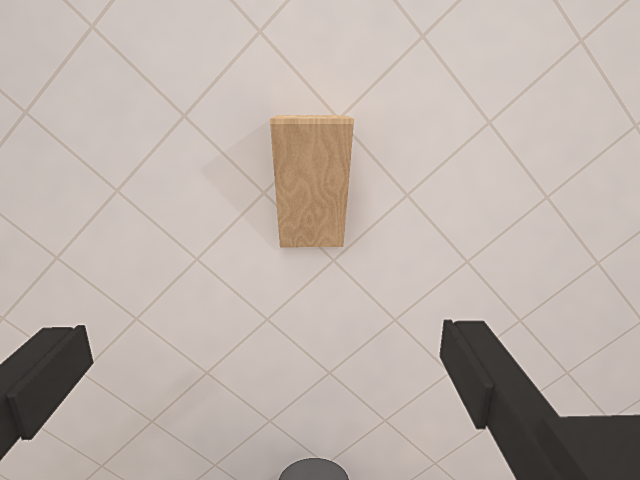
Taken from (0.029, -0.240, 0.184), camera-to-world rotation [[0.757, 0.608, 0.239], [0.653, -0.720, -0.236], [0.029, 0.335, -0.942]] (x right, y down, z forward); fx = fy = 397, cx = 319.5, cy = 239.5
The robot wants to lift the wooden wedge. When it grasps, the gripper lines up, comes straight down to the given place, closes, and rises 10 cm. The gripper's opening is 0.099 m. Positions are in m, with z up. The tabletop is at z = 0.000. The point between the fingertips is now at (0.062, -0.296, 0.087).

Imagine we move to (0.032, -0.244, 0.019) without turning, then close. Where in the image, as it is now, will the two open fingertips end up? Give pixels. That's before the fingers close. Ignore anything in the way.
(181, 114) and (431, 113)

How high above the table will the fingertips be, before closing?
0.019 m

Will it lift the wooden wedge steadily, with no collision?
Yes

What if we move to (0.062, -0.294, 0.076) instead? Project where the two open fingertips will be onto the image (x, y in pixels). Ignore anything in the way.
(112, 318) and (434, 313)

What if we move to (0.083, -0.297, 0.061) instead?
(180, 333) and (457, 329)
